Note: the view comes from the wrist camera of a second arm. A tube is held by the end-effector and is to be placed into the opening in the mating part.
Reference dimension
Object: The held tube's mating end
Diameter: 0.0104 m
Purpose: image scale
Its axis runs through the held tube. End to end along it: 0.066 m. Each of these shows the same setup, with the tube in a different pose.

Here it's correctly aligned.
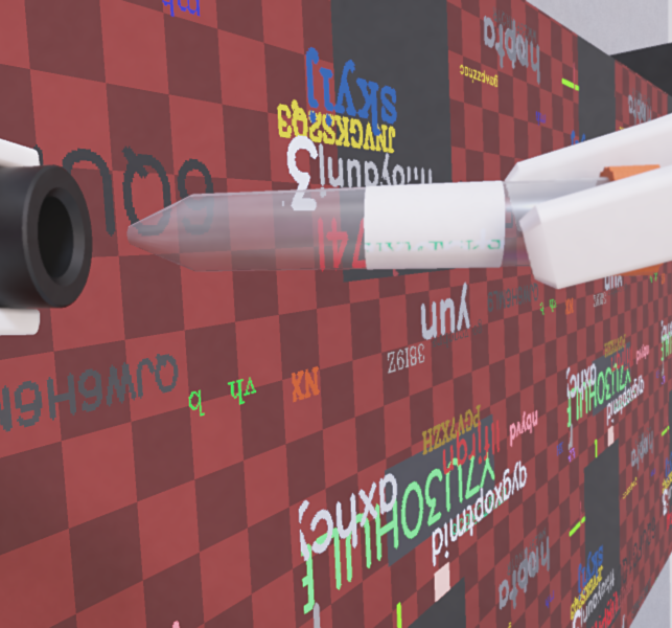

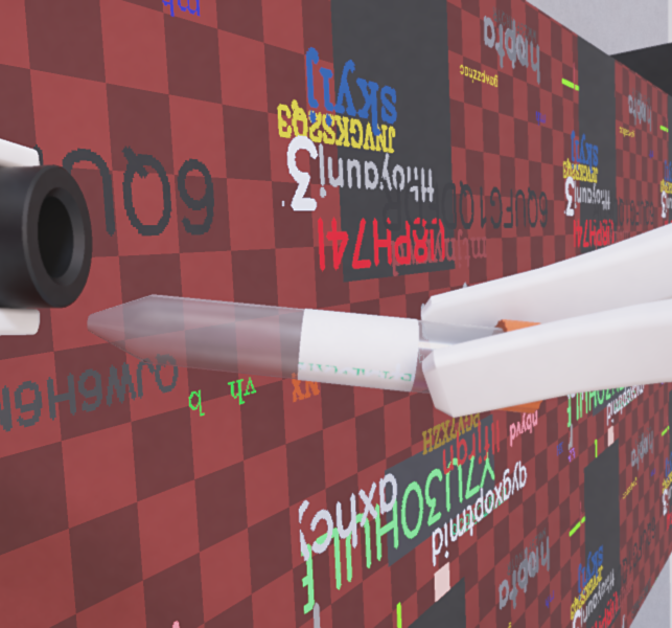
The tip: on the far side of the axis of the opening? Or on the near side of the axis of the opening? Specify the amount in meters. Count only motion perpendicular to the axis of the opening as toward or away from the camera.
0.0073 m to the far side

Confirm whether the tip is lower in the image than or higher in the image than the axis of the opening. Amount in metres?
0.0126 m lower

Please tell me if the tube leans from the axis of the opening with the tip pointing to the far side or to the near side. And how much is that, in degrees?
6° to the near side

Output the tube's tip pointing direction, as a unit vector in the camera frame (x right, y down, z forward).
[-0.99, -0.10, 0.11]

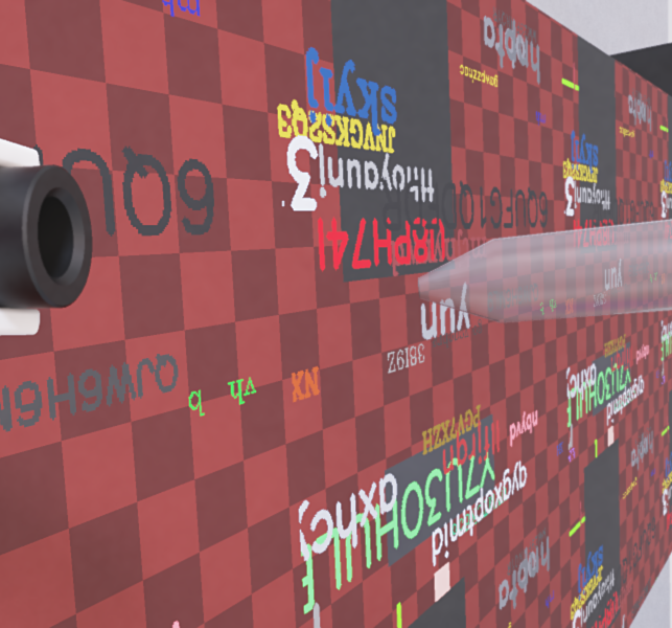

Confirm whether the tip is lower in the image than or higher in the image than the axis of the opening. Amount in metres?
0.0078 m lower

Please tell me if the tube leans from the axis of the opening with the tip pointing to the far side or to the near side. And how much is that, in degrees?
4° to the far side

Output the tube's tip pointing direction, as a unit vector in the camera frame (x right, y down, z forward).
[-0.95, 0.08, 0.29]

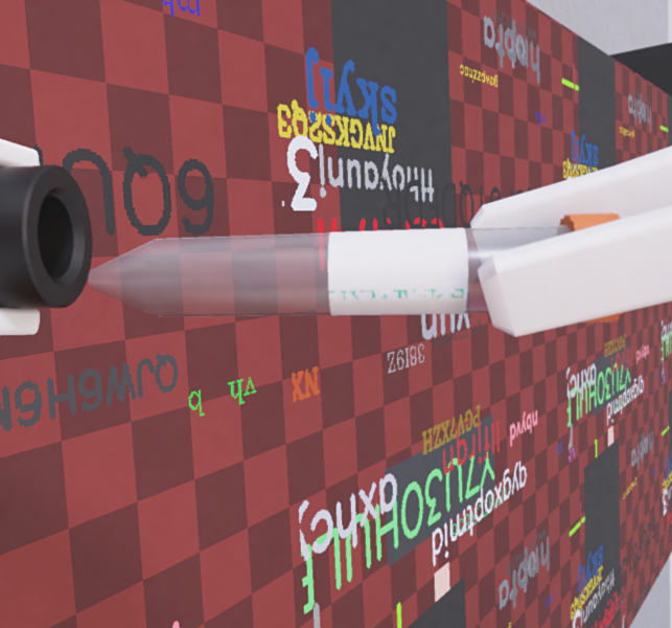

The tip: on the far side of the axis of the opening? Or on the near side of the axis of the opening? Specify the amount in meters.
0.0036 m to the near side

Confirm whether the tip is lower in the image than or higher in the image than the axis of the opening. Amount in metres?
0.0059 m lower

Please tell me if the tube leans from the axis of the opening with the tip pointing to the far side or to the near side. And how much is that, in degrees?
2° to the near side

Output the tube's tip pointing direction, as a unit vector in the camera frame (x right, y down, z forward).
[-0.98, 0.01, 0.18]

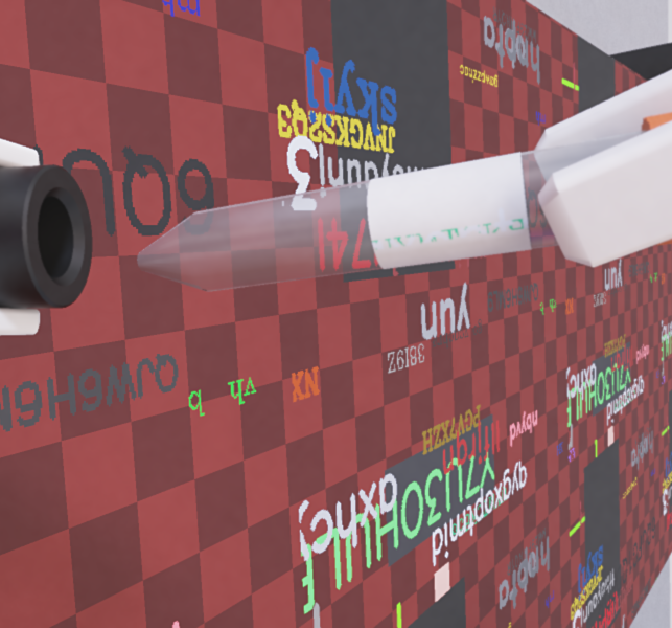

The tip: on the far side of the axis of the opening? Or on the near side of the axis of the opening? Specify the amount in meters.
0.0026 m to the near side

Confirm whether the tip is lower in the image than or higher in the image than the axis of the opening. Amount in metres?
0.0036 m lower

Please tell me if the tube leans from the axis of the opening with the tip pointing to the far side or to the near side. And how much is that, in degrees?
9° to the far side

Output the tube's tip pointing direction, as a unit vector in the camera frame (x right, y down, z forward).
[-0.92, 0.10, 0.39]

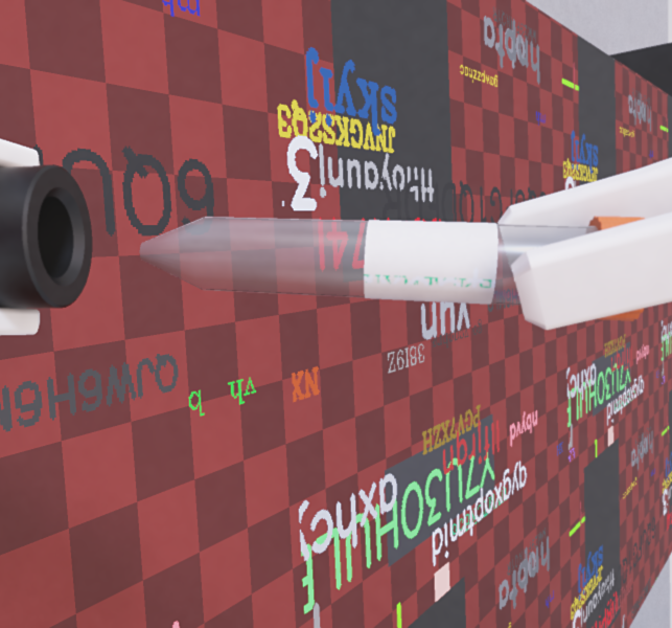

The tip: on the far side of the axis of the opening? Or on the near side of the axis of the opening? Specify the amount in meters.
0.0050 m to the far side

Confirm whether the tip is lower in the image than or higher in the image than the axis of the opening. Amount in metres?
0.0023 m lower

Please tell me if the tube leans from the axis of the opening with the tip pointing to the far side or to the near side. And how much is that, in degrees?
0°

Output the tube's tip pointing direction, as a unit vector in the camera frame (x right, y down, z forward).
[-0.97, -0.06, 0.22]

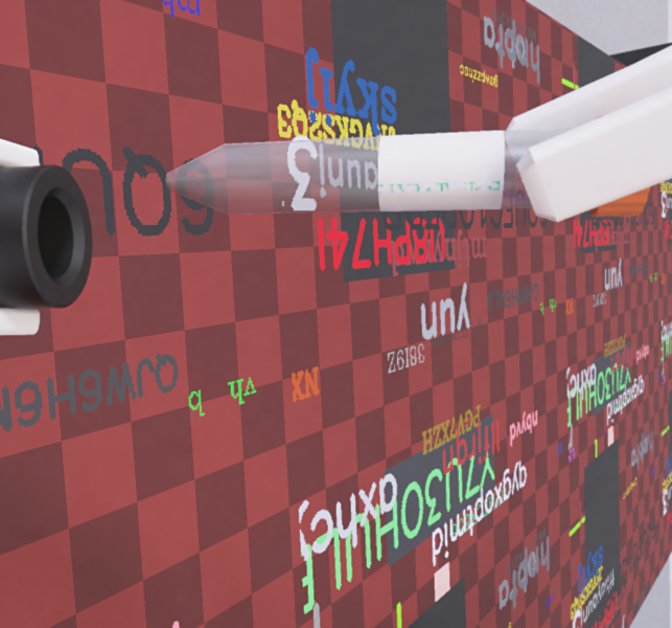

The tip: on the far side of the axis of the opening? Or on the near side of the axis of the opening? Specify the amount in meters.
0.0135 m to the far side

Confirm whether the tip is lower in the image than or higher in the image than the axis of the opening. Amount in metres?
0.0075 m higher

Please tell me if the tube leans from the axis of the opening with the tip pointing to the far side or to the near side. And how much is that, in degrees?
2° to the far side

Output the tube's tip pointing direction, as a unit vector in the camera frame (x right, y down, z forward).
[-0.97, -0.02, 0.26]
